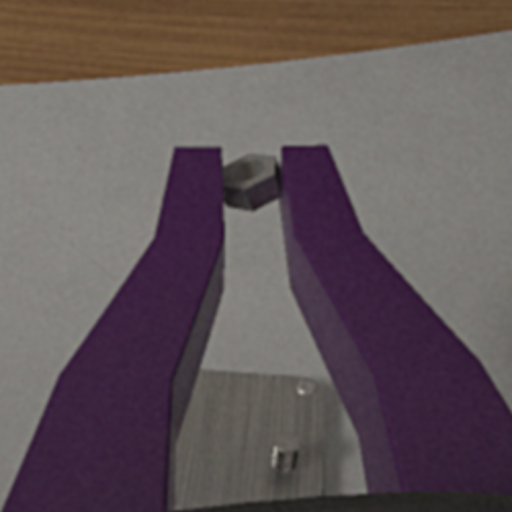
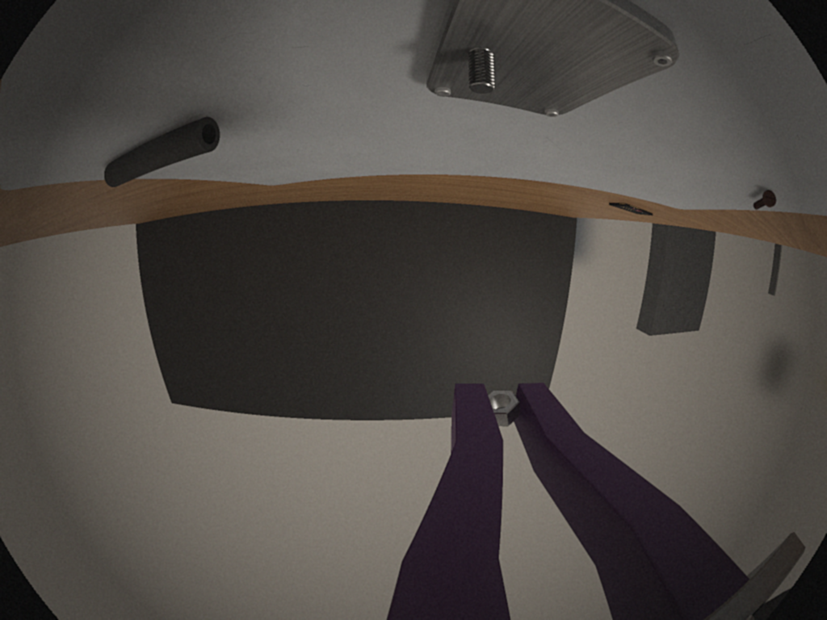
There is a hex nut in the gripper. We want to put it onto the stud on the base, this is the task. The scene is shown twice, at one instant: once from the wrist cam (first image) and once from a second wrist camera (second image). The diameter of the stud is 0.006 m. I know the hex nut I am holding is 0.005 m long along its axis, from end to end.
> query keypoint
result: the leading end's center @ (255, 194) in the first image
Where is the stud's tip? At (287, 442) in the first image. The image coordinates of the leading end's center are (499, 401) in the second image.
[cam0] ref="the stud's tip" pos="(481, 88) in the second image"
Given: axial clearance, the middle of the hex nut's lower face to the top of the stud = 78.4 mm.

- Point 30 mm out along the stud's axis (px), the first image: (297, 368)
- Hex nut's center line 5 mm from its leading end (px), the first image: (247, 171)
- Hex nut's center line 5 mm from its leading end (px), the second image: (501, 413)
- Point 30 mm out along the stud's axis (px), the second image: (480, 212)
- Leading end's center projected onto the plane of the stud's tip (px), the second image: (524, 96)
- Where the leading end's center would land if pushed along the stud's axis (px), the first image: (242, 441)
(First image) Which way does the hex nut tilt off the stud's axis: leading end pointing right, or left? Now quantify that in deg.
18.0 degrees right
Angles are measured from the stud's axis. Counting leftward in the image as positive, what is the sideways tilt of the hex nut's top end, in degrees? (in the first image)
18.0°
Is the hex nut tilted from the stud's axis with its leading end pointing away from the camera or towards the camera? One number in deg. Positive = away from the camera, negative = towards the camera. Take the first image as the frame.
-2.2
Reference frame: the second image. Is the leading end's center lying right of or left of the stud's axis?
Right
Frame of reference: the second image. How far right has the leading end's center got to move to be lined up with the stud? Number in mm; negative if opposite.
-9.9
